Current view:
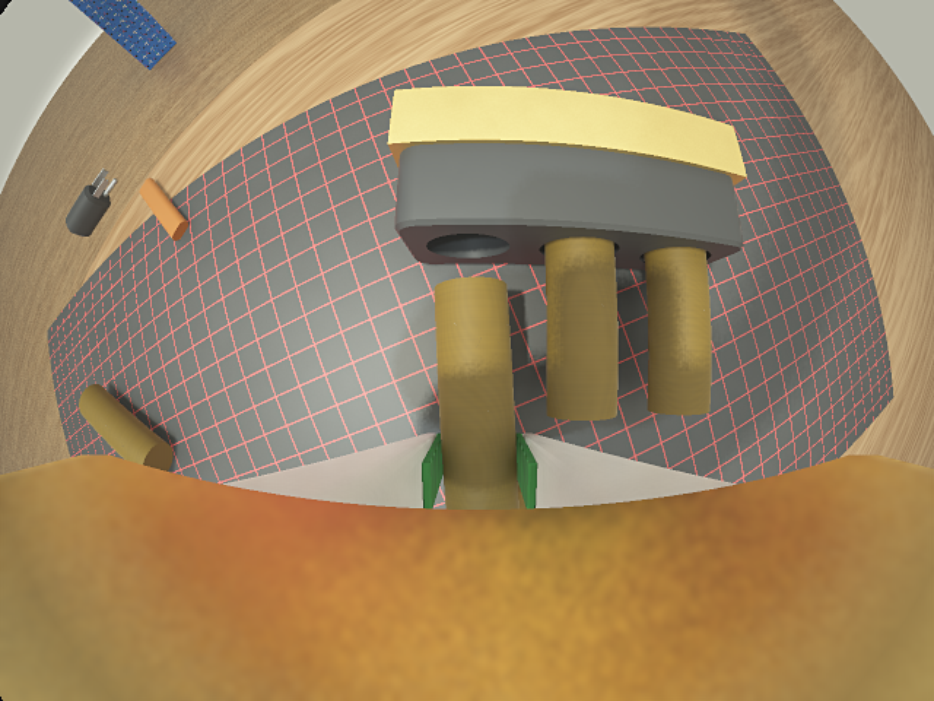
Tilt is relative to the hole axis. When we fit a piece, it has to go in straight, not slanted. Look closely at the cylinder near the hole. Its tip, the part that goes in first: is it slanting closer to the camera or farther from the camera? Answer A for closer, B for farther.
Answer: B

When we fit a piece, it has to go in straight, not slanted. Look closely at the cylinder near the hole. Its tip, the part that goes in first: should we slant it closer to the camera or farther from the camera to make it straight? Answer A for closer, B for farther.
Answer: A

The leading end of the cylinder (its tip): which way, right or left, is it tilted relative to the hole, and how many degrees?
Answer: Left, 2.9°

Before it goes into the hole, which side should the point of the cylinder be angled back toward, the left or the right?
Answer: It should be angled back toward the right.

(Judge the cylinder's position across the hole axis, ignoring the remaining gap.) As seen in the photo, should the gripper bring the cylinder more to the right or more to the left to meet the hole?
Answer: It should bring it more to the left.

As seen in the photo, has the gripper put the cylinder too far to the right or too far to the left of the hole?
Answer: It has put it too far to the right.
